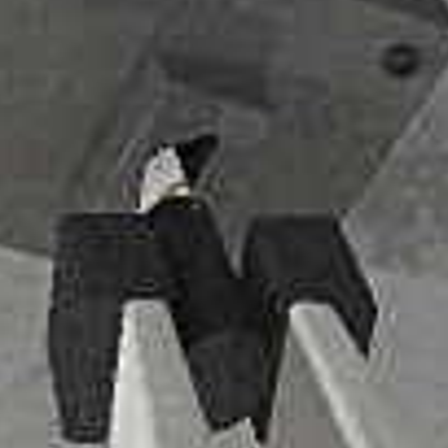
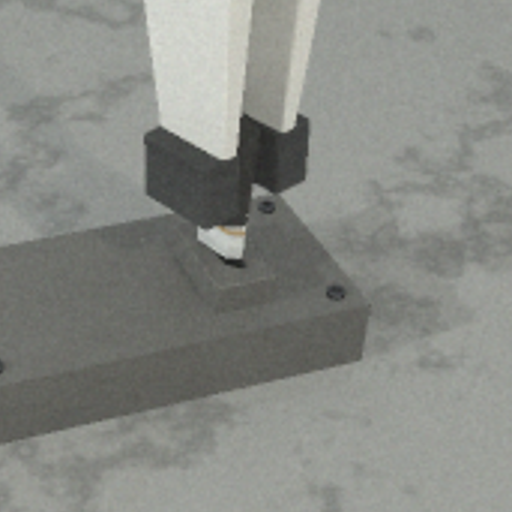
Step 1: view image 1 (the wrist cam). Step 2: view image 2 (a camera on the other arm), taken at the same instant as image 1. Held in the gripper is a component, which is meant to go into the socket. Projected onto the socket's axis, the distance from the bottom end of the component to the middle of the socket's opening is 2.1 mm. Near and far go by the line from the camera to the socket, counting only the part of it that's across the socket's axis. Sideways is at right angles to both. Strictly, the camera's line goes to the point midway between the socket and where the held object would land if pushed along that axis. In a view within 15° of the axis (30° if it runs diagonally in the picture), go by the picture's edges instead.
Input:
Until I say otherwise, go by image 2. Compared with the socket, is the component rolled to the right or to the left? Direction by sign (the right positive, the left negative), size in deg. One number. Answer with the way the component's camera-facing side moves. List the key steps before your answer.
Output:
Across its leading end, its midline runs from [195, 231] to [235, 260]
Matched to the socket, that would run from [203, 228] to [227, 262]
So it's rolled about 20° to the right
=> 20
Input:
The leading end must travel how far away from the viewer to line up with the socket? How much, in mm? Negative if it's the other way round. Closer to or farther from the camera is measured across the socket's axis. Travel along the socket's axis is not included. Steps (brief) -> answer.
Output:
Image 2: leading end at [215, 245], socket at [224, 249]
Image 1: leading end at [153, 192], socket at [172, 183]
Let g be the gap along the axis, d the offset away from image 2's camera, and s the offset to the right in image 2
s ≈ -2.0 mm
In image 2 it looks 0.7 mm out along the axis: 0.82 g + 0.57 d = 0.7
In image 1 it looks -2.4 mm across the axis (right is positive): 0.92 d + 0.39 s = -2.4
Solving: g = 2.1 mm, d = -1.8 mm
=> 1.8
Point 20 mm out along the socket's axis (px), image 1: [213, 300]
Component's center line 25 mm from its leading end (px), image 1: [209, 352]
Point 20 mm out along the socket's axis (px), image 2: [230, 168]
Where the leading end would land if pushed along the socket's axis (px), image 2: [214, 253]
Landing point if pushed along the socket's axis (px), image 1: [149, 181]
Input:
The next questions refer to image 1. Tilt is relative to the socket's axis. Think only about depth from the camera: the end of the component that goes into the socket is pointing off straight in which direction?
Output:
Toward the camera
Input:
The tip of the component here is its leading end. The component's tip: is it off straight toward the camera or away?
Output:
Toward, by 3°.
